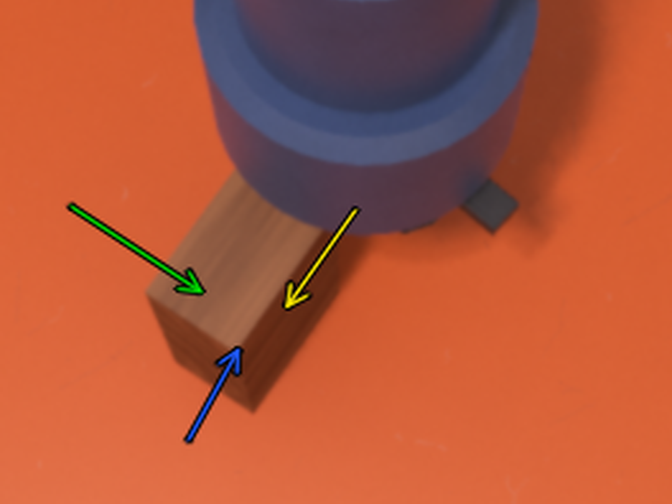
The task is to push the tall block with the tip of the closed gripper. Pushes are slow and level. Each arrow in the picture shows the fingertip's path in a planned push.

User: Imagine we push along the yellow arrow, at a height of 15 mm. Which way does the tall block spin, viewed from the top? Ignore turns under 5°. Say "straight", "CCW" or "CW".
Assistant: CW
